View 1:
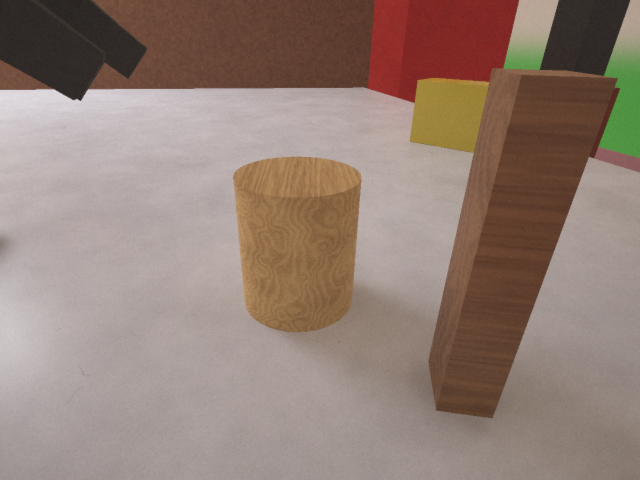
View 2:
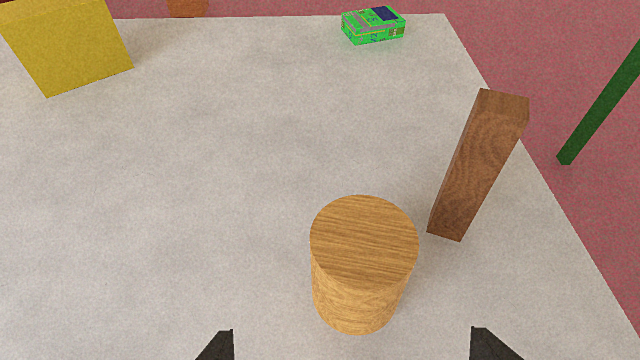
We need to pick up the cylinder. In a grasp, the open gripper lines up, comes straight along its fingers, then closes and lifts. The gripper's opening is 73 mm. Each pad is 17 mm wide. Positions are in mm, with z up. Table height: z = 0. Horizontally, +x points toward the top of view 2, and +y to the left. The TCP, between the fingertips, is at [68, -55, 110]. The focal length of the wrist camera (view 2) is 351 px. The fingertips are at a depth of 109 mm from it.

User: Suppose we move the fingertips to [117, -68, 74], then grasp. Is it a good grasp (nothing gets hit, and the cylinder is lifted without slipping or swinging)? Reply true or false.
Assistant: false
